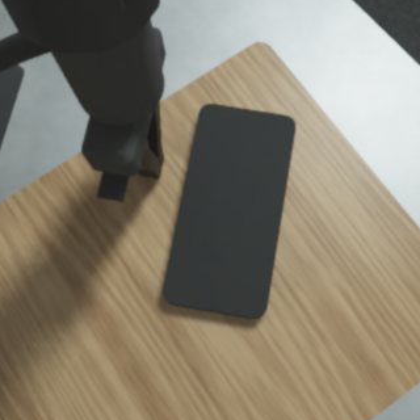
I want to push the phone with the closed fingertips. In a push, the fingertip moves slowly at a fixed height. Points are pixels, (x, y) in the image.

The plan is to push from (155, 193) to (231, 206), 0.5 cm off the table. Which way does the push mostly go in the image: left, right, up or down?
right

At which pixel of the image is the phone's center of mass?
(231, 207)

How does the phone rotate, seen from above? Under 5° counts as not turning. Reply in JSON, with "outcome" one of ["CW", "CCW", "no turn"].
{"outcome": "no turn"}
